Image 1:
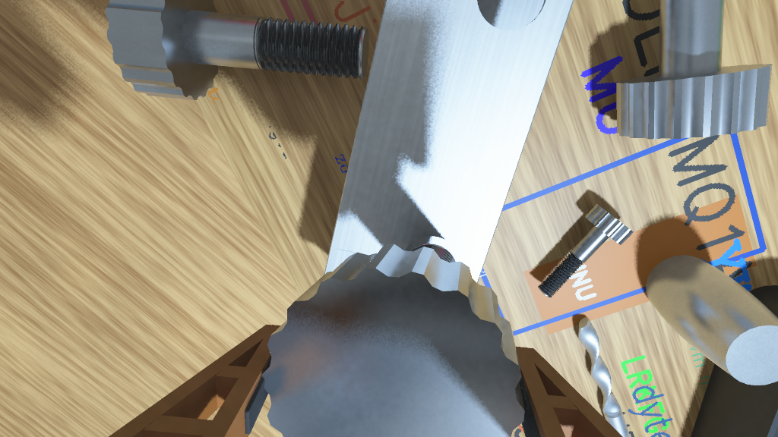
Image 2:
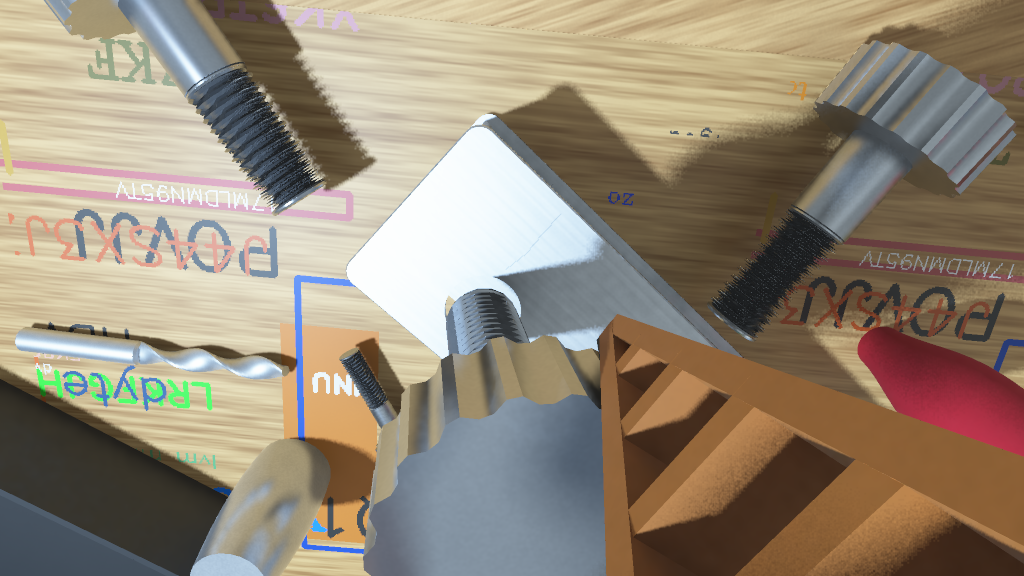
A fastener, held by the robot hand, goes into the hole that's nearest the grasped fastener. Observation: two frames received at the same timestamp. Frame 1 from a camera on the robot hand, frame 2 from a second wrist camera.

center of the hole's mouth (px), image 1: [430, 263]
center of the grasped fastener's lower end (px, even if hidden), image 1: [430, 269]
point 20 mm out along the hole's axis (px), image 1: [430, 286]
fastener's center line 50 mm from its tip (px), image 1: [413, 320]
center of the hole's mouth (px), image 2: [482, 312]
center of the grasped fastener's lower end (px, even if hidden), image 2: [482, 321]
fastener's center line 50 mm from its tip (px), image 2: [506, 414]
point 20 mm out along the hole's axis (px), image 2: [478, 341]
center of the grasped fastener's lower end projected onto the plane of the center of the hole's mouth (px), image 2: [483, 312]
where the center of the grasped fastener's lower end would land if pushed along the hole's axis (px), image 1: [430, 262]
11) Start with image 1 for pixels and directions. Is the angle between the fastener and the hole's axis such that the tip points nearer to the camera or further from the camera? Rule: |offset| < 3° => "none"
further
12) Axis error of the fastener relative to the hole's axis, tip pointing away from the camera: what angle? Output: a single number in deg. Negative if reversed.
7
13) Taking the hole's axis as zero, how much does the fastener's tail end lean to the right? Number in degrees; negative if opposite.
-5
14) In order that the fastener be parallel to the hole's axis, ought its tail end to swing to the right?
yes
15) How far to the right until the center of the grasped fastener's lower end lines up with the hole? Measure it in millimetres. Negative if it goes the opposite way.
0
